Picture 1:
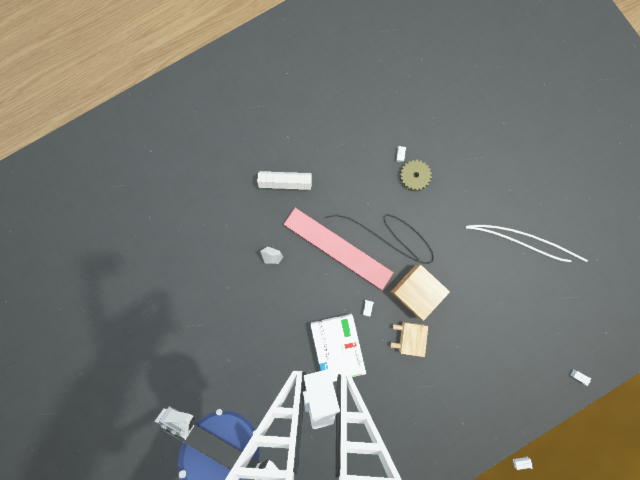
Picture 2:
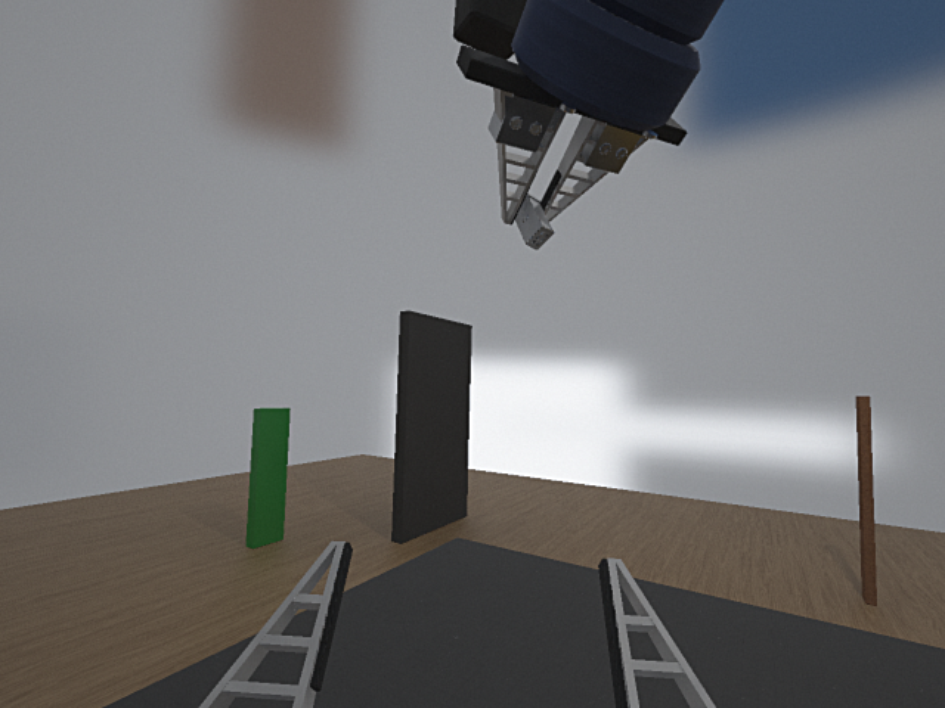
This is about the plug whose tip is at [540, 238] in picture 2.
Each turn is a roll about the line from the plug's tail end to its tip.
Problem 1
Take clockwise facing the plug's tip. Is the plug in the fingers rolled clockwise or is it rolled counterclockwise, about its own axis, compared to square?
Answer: clockwise
